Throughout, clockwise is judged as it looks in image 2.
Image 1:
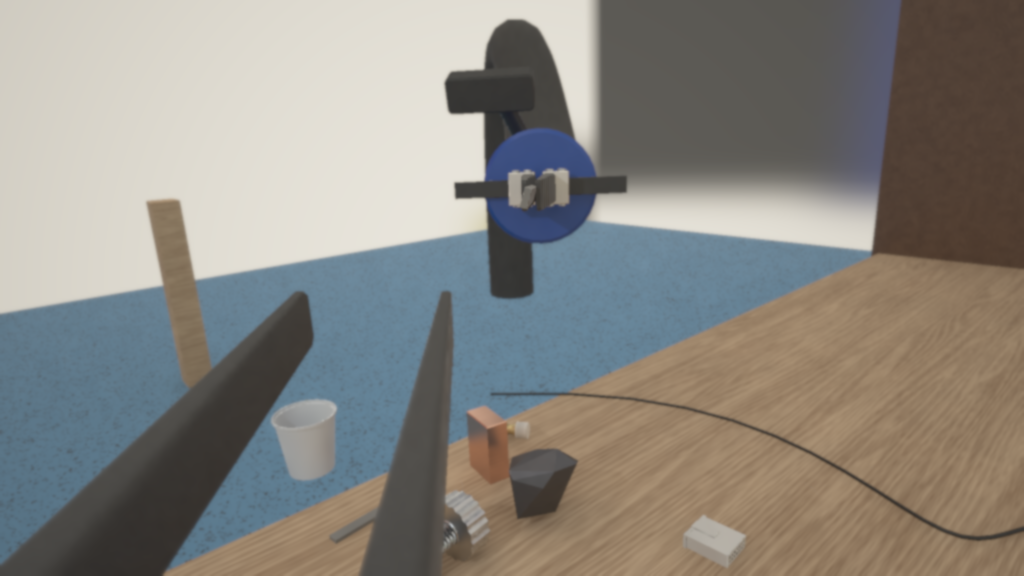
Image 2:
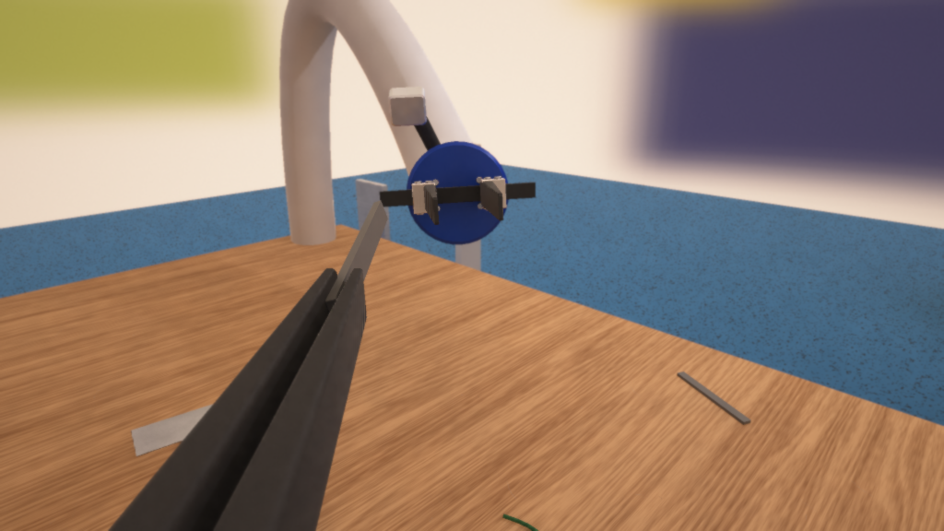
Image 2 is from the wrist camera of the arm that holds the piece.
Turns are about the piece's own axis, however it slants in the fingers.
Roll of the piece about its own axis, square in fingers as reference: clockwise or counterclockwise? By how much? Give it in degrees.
17 deg counterclockwise
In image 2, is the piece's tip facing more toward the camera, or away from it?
away
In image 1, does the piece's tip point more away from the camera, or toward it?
toward
